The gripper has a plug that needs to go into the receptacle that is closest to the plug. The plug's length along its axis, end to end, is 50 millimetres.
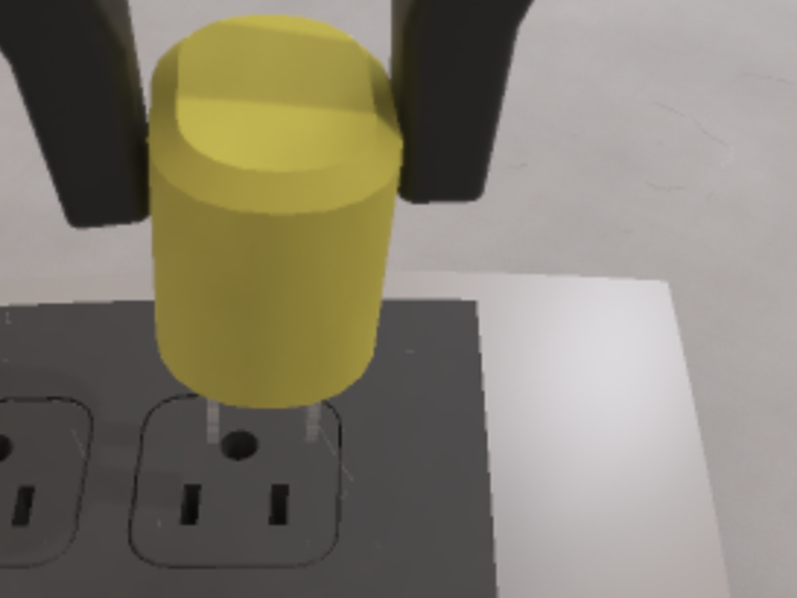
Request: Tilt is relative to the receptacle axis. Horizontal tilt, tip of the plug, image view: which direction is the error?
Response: Left

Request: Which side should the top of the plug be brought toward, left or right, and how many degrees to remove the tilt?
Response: Left, 5°

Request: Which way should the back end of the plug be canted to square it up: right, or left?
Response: It should be canted left.

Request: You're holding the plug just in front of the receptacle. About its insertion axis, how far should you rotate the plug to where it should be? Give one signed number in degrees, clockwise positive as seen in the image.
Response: +5°

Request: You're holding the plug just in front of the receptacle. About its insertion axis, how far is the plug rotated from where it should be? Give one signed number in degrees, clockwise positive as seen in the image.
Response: -5°

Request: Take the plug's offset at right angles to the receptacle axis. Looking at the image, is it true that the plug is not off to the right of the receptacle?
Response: No
